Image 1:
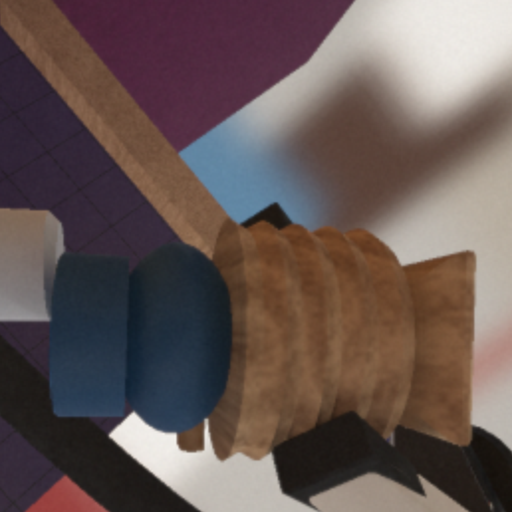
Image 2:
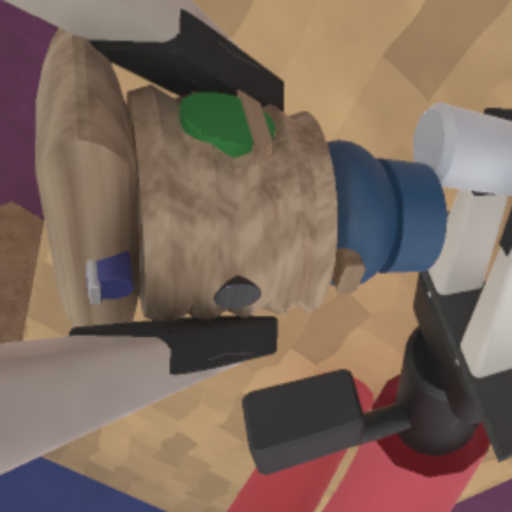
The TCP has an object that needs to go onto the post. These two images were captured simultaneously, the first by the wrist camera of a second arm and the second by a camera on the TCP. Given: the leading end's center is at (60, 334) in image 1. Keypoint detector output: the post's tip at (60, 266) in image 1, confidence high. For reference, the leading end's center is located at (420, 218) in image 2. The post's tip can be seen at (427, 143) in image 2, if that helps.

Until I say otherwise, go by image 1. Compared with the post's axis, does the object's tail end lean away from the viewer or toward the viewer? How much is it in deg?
2° toward
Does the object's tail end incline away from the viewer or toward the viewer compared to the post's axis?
Toward
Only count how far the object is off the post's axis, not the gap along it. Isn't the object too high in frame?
No
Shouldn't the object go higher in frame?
Yes
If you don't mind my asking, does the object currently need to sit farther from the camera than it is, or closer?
farther
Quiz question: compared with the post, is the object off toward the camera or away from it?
Toward it
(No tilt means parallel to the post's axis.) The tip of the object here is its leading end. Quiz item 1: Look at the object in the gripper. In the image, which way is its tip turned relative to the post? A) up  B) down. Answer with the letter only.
A
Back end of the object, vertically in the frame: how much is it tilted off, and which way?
2°, down
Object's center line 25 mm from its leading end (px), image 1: (208, 338)
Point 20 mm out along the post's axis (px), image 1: (165, 269)
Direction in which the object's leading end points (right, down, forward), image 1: [-0.98, -0.03, -0.22]
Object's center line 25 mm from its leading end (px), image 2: (314, 214)
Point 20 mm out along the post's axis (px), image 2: (345, 126)
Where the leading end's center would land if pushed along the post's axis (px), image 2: (424, 218)
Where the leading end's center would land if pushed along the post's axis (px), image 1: (53, 334)
